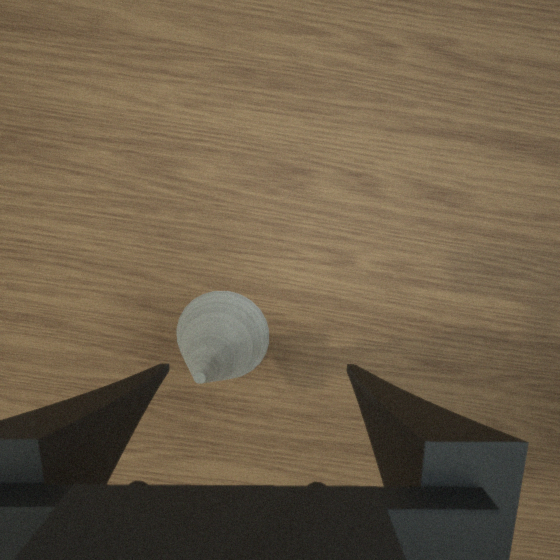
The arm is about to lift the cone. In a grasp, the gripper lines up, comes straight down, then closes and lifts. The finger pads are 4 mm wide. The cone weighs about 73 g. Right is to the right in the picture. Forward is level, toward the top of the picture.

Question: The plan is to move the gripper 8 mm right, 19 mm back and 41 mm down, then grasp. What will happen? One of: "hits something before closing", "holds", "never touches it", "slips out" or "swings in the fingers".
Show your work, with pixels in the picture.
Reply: Open fingertips: (211, 364) and (343, 364)
Their height above the table: 40 mm
Way in: a finger hits the cone at (197, 379).
Answer: hits something before closing

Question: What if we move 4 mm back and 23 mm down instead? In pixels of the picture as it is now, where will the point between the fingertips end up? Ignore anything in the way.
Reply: (261, 353)

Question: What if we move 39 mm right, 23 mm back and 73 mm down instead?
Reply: (321, 349)

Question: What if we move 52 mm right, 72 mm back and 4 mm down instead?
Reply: (363, 498)

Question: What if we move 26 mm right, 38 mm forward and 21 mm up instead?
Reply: (326, 292)
